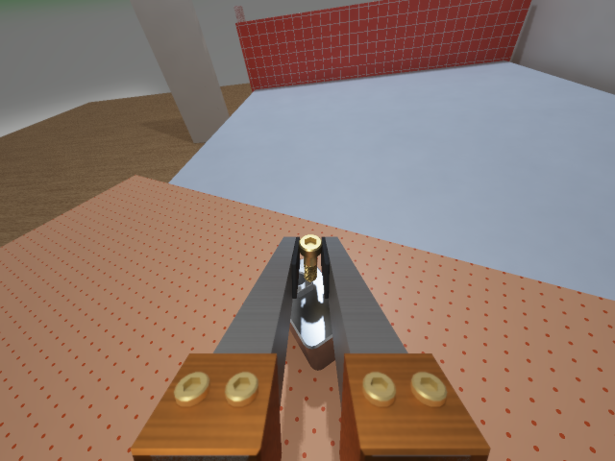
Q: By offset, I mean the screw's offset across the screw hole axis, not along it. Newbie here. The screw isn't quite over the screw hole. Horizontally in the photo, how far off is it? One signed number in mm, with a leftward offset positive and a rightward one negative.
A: -8 mm
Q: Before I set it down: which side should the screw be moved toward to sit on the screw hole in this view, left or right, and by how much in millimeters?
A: Left, 8 millimeters
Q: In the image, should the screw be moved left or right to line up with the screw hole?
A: Left
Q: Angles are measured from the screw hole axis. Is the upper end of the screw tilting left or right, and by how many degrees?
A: Right, 6 degrees
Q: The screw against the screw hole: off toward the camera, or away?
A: toward the camera
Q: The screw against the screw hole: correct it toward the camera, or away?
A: away
